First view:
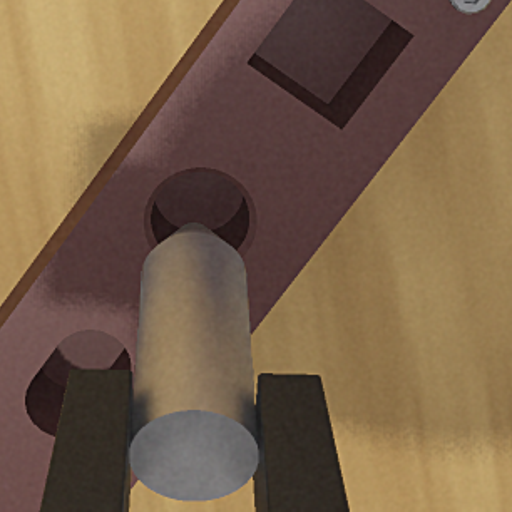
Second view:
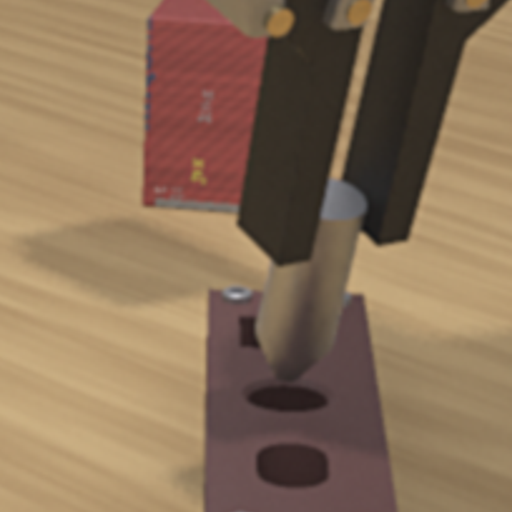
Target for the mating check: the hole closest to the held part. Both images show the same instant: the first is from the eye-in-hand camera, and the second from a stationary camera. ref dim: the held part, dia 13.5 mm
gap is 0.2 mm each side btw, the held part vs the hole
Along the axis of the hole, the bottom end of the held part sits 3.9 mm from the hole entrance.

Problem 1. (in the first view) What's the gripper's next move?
Swing the held part's tail end 16° towards the camera, pivoting on its tip. Shift the held part 1.0 mm right. Then guide it straight in.
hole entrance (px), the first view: [200, 222]
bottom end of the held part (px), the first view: [193, 235]
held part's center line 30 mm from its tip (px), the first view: [193, 412]
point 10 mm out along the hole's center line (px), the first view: [201, 251]
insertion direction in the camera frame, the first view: [0.00, -0.17, 0.99]
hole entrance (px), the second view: [287, 394]
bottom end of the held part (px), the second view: [285, 374]
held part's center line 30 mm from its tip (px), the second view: [319, 226]
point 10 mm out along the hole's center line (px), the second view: [290, 339]
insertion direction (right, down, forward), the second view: [-0.03, 0.98, 0.17]
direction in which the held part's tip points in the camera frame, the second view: [-0.19, 0.90, 0.39]
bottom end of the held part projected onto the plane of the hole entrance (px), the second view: [284, 396]
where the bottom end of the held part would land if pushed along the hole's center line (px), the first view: [193, 224]
